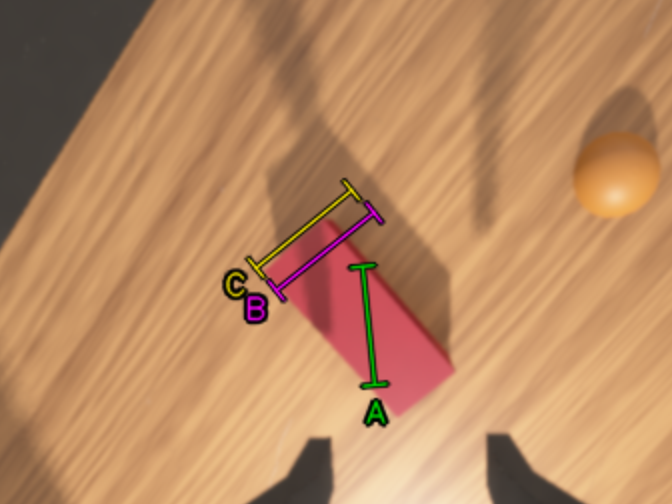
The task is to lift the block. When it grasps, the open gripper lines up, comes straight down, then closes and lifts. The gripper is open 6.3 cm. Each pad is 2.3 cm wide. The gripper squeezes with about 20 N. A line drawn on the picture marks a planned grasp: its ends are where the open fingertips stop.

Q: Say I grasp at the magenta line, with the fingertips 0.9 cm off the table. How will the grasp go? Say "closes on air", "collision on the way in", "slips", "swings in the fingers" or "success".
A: success
